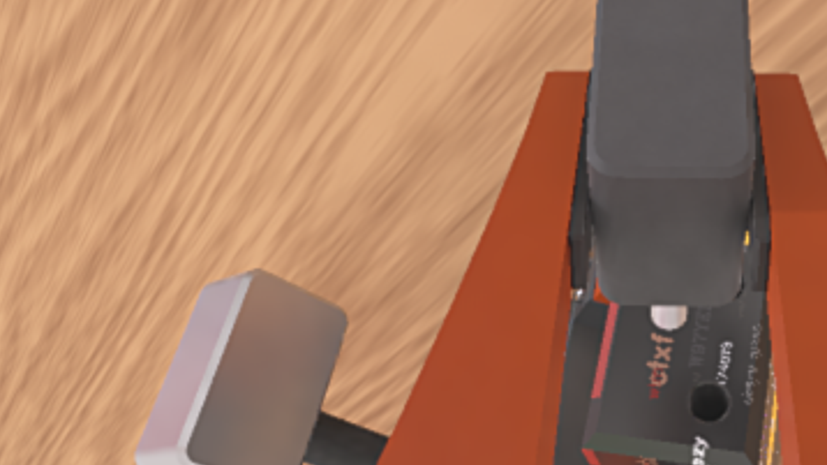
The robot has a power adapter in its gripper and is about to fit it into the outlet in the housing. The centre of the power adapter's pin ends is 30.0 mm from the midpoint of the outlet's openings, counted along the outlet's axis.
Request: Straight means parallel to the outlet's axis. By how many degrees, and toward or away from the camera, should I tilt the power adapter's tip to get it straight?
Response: 5 degrees, away from the camera.

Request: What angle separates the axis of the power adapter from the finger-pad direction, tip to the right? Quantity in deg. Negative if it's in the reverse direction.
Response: 0

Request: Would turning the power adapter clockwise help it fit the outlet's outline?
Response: Yes.

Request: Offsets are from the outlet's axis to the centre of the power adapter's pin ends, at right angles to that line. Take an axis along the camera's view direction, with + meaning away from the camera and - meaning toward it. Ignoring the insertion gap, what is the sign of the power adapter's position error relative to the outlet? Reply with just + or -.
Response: +

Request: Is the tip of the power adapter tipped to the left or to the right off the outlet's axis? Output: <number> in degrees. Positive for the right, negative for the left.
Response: -7

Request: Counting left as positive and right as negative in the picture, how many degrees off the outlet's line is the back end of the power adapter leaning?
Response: -7°
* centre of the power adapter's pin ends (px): [669, 249]
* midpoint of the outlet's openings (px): [717, 340]
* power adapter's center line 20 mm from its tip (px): [670, 157]
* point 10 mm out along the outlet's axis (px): [713, 314]
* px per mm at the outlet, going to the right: 6.6
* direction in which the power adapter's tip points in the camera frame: [0.01, 0.62, 0.78]
